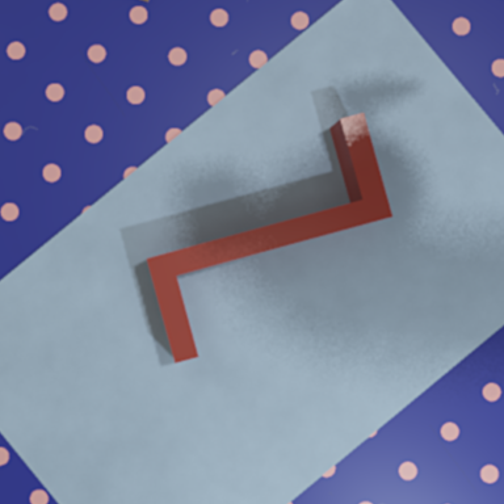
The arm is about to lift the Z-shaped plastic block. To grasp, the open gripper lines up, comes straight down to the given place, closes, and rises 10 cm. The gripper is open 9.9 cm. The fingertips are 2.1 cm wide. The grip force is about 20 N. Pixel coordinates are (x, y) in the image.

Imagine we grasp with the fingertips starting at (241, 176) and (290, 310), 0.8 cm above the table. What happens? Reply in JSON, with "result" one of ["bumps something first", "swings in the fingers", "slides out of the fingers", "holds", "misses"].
{"result": "holds"}
